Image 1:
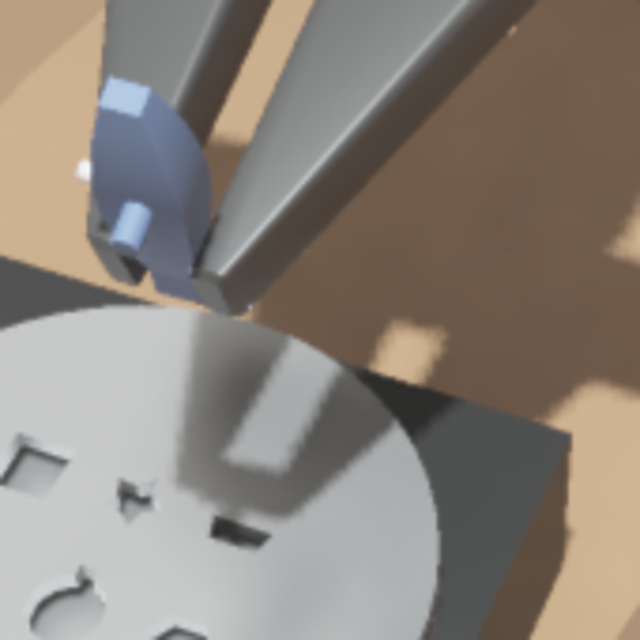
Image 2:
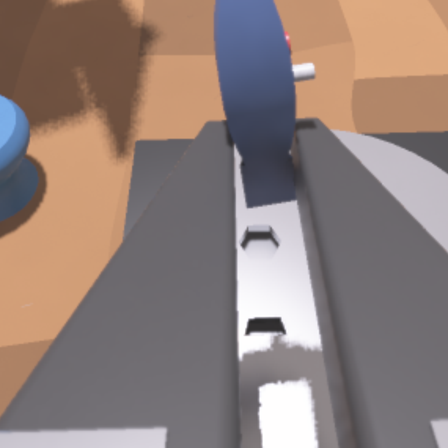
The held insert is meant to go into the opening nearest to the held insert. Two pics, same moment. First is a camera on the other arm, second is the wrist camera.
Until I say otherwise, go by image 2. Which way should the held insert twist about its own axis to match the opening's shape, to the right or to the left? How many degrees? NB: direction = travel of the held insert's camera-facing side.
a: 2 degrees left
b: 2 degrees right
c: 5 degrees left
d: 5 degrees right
c
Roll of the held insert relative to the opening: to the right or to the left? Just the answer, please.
right
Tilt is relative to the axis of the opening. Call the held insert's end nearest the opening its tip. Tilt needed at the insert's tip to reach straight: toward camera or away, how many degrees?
Away, 13°
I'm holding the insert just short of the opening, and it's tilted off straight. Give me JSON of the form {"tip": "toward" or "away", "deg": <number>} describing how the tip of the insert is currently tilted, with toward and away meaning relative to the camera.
{"tip": "toward", "deg": 13}
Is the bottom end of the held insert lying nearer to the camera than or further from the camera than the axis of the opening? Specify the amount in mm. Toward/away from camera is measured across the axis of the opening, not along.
0 mm
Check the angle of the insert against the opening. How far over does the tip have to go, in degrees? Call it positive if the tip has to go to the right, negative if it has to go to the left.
-8°
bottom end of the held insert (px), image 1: [185, 290]
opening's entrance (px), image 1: [237, 534]
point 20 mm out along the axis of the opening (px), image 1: [222, 462]
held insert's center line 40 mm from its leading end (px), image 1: [134, 126]
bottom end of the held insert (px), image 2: [270, 198]
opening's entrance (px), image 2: [264, 326]
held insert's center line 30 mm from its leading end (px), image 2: [252, 59]
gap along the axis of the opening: 59 mm
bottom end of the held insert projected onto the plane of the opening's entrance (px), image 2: [264, 325]
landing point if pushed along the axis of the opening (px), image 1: [237, 535]
